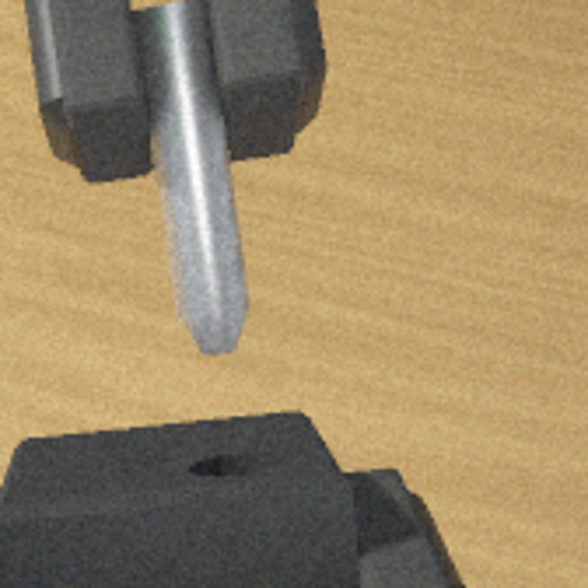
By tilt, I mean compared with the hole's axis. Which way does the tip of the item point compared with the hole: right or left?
Right
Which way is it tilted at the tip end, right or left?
right
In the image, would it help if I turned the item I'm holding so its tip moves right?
No
